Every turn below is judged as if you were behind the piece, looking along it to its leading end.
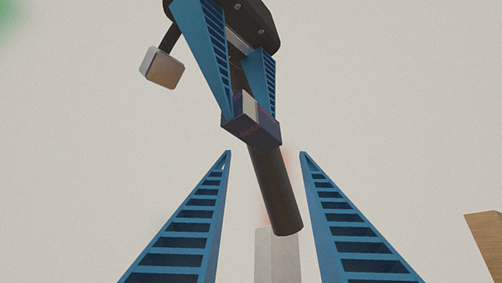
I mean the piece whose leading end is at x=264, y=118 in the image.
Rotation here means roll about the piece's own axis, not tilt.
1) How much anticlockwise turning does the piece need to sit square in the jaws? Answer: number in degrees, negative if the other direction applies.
-17
